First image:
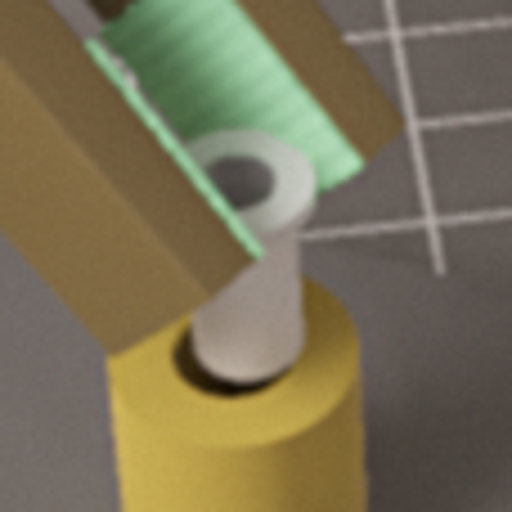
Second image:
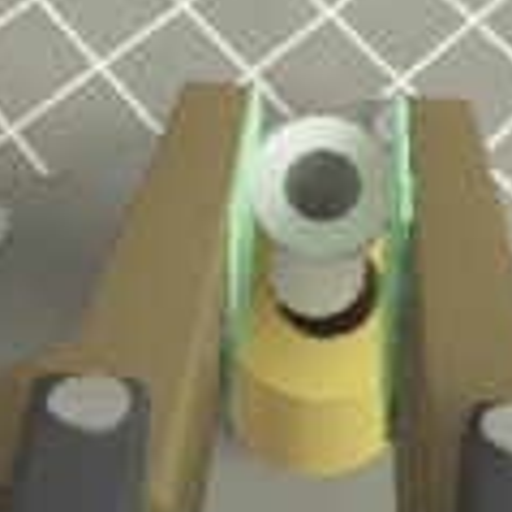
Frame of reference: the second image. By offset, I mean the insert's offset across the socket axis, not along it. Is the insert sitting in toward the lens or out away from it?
out
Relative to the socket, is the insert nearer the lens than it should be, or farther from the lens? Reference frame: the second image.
Farther
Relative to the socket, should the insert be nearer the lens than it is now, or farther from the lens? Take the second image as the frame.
Nearer
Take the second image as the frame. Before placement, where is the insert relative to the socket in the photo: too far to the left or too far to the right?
It's too far to the left.
